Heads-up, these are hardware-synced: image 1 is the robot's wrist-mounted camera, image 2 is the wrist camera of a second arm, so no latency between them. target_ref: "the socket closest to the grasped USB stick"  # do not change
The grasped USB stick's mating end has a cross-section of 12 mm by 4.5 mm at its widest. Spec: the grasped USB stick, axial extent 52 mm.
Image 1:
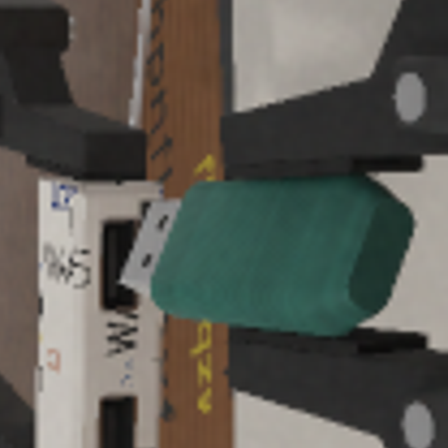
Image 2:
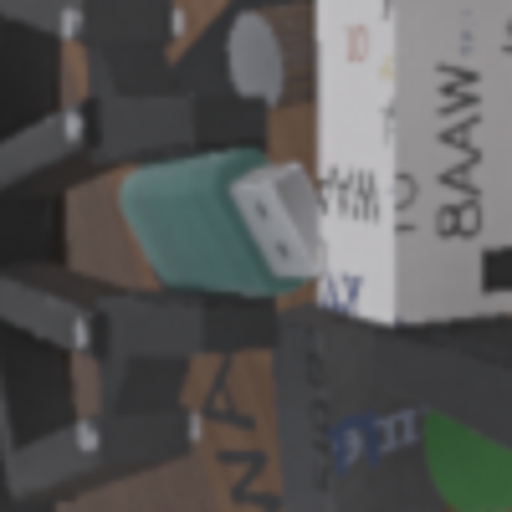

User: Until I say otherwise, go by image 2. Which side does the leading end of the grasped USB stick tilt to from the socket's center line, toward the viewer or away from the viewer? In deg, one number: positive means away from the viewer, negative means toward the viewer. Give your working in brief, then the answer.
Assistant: Leading end at [309, 220]
50 mm back along its center line: [158, 226]
If it were straight, that would be at [135, 191]
The difference has a component of 27.5 px away from the viewer
At about 6.75 px/mm, that's 27.5 / 6.75 = 4.1 mm
Its rear end leans asin(4.1 / 50) = 5° that way, so its leading end points toward the viewer
Answer: -5

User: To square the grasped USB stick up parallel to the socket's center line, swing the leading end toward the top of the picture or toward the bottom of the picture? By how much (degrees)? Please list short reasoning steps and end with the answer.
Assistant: Leading end at [309, 220]
50 mm back along its center line: [158, 226]
If it were straight, that would be at [135, 191]
The difference has a component of 32.2 px toward the bottom of the picture
At about 7.35 px/mm, that's 32.2 / 7.35 = 4.4 mm
Its rear end leans asin(4.4 / 50) = 5° that way, so its leading end points toward the top of the picture
Answer: 5° down

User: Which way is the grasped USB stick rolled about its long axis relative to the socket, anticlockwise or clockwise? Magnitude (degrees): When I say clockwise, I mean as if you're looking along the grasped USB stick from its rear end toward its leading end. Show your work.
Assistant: Across its leading end, its midline runs from [284, 172] to [334, 267]
Matched to the socket, that would run from [306, 165] to [311, 275]
So it's rolled about 27° clockwise
Answer: 27° clockwise

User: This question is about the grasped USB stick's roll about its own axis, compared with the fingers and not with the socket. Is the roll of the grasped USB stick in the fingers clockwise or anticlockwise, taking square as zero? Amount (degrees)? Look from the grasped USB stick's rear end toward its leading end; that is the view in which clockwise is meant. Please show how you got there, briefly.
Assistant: Across its leading end, its midline runs from [284, 172] to [334, 267]
Square in the fingers, that would run from [306, 165] to [311, 275]
So it's rolled about 27° clockwise
Answer: 27° clockwise
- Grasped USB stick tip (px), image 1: [148, 248]
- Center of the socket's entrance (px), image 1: [119, 265]
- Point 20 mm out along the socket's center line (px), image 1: [179, 285]
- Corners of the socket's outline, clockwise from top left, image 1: [103, 221], [136, 220], [135, 307], [102, 309]
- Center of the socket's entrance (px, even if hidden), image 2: [370, 191]
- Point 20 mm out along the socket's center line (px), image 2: [282, 180]
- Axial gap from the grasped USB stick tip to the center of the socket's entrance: 11.9 mm
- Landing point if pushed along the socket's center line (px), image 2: [363, 229]
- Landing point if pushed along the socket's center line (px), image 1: [114, 238]

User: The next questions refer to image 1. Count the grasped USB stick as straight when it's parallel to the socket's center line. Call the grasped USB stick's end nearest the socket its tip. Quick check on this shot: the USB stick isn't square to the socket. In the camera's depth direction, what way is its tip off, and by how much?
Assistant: Toward the camera, 2°
